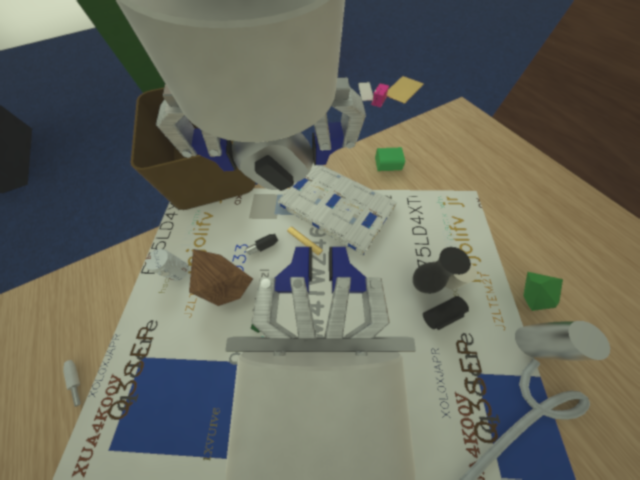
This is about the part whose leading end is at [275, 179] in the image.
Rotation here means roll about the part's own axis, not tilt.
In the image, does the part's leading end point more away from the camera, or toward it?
Toward
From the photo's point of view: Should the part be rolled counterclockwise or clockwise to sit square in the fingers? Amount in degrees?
Clockwise, 31°
